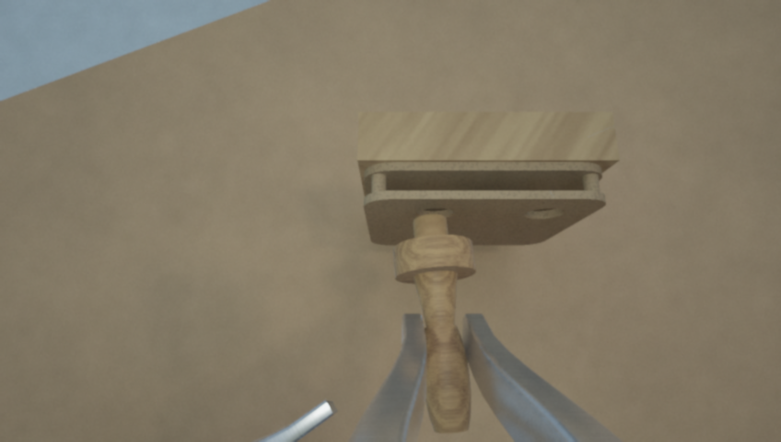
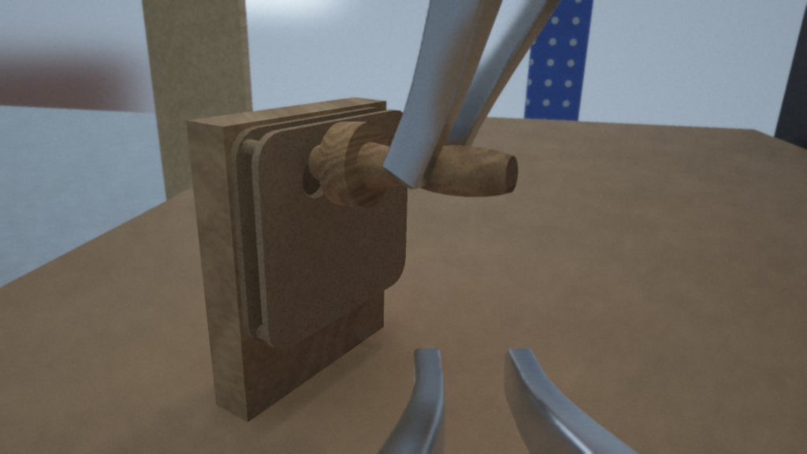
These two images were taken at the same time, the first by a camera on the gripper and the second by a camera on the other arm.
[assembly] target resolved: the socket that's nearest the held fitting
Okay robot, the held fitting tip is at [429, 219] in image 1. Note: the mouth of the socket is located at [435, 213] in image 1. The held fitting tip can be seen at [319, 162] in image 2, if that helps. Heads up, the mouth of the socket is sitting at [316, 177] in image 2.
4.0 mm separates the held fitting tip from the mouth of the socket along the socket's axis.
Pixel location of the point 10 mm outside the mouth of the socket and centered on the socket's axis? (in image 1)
[436, 240]

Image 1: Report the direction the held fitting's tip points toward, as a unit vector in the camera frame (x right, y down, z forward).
[-0.07, -0.94, 0.33]

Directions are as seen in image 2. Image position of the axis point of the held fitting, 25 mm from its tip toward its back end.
[382, 166]

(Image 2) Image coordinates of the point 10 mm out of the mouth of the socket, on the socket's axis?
[339, 182]

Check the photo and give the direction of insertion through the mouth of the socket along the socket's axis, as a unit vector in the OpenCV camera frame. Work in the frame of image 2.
[-0.83, -0.20, 0.52]

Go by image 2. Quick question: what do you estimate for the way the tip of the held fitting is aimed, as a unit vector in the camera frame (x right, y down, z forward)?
[-0.87, -0.10, 0.49]

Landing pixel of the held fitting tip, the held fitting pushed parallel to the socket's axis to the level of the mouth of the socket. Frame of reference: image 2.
[310, 160]

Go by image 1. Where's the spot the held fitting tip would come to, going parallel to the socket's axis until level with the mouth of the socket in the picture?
[429, 208]

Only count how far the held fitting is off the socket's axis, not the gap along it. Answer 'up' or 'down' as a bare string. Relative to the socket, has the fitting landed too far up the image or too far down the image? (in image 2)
up

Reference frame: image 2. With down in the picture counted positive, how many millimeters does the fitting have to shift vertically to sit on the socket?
5.3 mm

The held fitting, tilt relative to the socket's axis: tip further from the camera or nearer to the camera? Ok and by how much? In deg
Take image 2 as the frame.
2° nearer

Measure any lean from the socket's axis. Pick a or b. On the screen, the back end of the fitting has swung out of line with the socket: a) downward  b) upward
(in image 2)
b

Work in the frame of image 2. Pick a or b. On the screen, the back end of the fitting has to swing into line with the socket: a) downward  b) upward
a

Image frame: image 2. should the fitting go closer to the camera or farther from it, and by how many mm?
farther from the camera, 4.8 mm

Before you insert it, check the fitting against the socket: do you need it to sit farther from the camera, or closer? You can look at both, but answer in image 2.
Farther
